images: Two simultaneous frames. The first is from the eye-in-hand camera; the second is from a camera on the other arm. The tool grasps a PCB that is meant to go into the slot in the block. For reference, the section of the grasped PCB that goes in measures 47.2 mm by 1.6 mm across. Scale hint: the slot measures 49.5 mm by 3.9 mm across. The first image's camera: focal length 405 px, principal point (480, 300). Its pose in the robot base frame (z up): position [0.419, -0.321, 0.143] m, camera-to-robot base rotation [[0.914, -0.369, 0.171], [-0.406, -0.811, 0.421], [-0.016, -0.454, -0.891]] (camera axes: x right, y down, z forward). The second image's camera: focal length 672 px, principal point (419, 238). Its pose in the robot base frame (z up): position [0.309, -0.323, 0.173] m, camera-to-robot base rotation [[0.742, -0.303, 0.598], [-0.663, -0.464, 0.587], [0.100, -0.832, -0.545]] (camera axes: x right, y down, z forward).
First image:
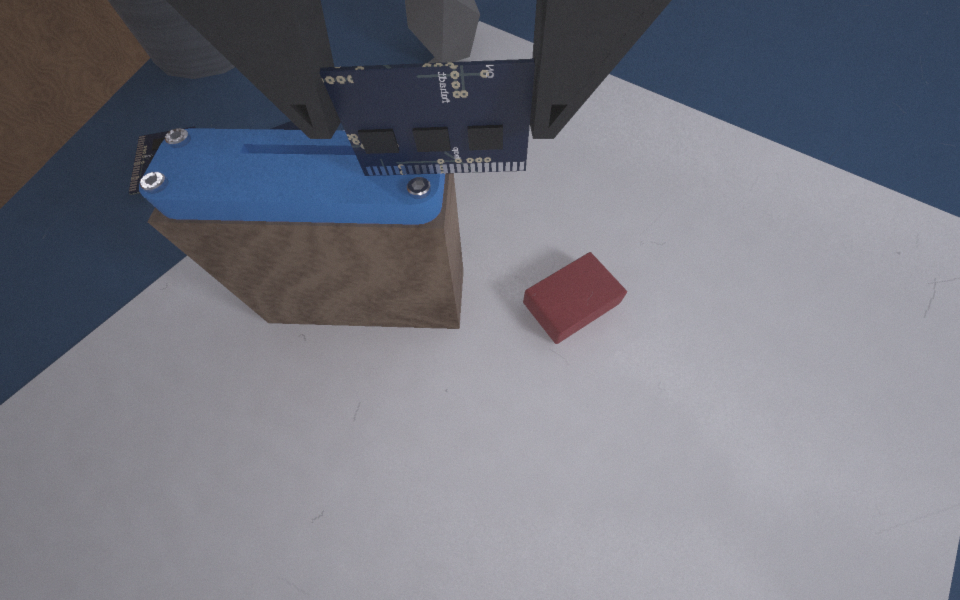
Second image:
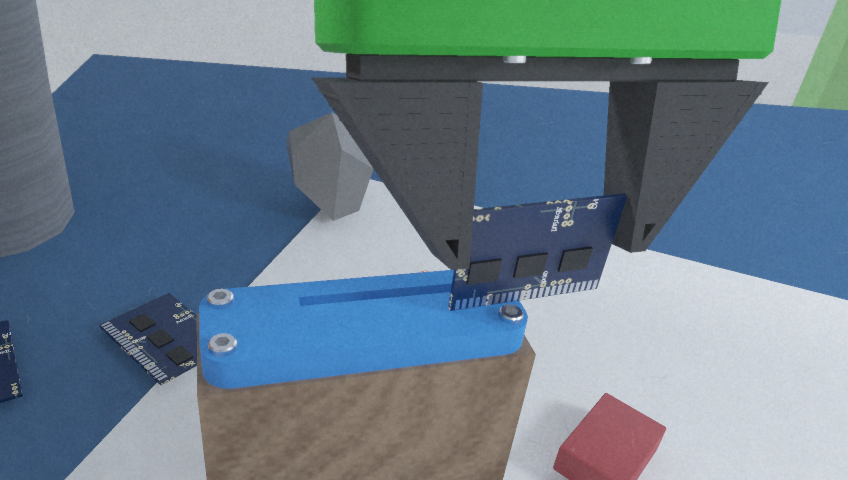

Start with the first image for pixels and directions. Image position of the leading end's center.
(444, 171)
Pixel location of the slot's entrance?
(320, 149)
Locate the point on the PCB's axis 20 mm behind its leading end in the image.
(435, 116)
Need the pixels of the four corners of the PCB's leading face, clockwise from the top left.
(367, 172), (523, 167), (524, 171), (366, 176)
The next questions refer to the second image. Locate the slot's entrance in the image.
(386, 293)
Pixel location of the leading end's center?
(524, 298)
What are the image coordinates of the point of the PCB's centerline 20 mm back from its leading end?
(538, 243)
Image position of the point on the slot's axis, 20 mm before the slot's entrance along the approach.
(391, 235)
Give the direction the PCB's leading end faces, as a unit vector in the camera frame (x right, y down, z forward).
[-0.09, 0.80, 0.60]
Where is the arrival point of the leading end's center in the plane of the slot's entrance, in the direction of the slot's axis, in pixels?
(524, 300)
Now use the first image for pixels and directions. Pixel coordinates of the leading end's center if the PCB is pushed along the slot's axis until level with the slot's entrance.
(445, 173)
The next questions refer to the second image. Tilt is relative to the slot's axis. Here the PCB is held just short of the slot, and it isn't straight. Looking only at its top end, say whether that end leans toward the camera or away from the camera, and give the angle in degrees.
Toward the camera, 4°
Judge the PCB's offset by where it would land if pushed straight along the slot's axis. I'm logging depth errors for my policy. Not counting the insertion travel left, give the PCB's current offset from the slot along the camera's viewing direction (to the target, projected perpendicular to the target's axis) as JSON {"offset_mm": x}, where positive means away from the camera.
{"offset_mm": 8}
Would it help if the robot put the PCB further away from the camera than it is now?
No
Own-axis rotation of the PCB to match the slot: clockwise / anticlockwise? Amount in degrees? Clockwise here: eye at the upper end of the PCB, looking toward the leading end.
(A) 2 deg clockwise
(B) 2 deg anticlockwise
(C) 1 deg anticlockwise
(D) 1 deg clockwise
A
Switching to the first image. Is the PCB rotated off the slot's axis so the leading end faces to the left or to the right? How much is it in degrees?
2 deg right
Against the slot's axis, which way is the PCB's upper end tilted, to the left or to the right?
Left
